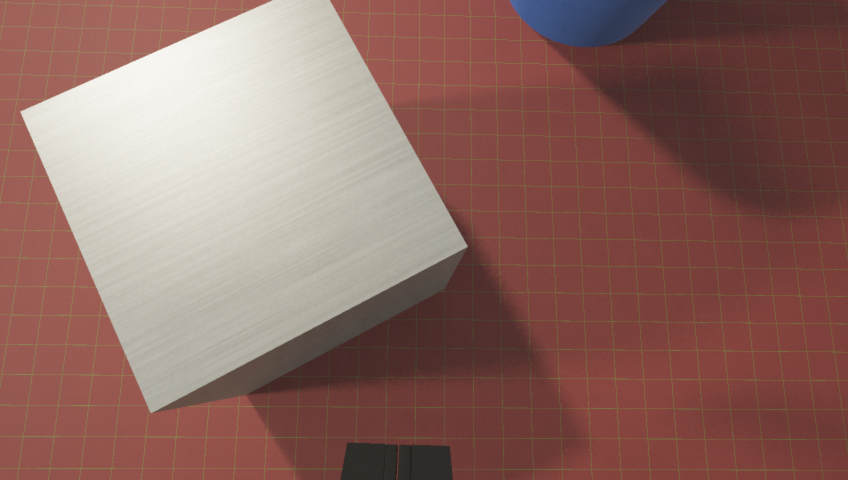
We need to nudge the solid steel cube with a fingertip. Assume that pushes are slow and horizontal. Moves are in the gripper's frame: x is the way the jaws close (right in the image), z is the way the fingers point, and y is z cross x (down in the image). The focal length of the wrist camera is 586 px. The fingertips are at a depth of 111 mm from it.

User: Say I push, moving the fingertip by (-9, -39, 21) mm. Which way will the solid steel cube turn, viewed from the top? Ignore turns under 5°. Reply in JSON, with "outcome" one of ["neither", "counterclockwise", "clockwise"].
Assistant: {"outcome": "counterclockwise"}
